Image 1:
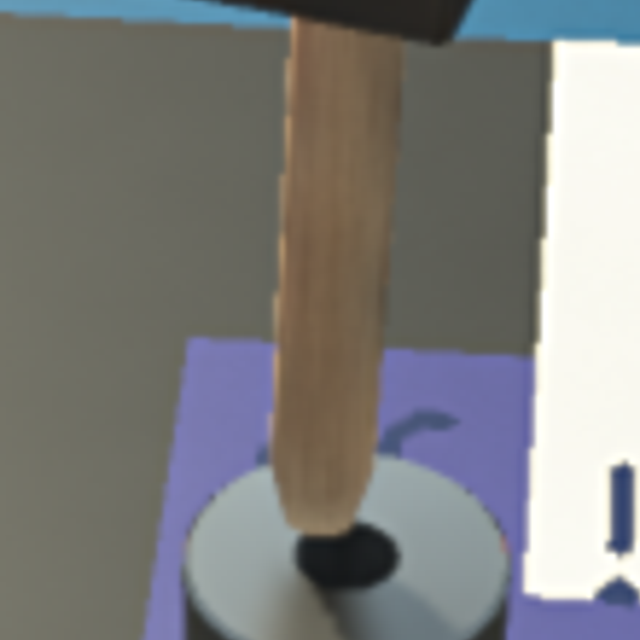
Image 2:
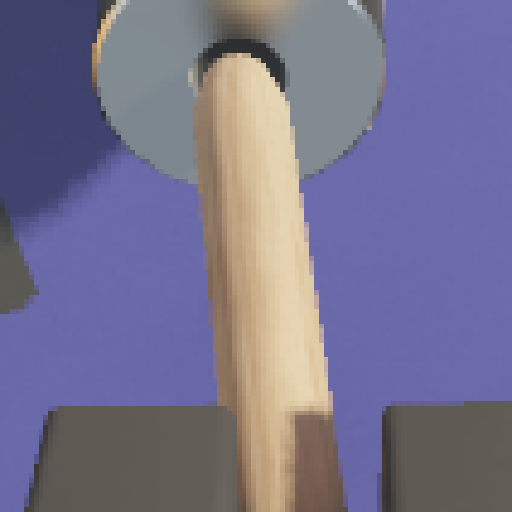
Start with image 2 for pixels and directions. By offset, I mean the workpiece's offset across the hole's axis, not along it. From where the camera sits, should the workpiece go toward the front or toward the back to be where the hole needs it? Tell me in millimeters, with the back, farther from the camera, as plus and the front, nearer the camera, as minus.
+1.8 mm
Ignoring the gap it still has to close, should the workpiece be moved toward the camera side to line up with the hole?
No
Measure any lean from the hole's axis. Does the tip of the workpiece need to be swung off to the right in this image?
Yes.
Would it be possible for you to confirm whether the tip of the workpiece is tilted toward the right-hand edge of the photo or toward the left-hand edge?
It is tilted toward the left-hand edge.
